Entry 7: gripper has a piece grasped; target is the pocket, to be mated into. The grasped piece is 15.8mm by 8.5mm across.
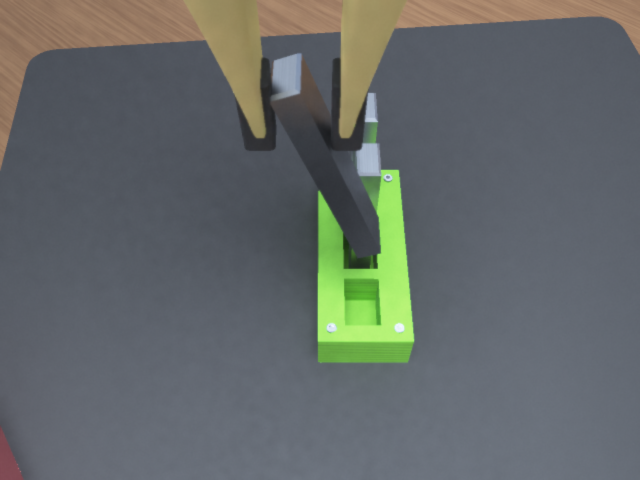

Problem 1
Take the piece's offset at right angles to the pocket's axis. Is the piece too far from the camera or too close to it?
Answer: Too far from the camera, by 0.8 mm.

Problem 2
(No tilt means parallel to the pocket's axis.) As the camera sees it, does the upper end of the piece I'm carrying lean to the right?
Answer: No

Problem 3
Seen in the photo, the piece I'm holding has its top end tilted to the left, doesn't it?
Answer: Yes
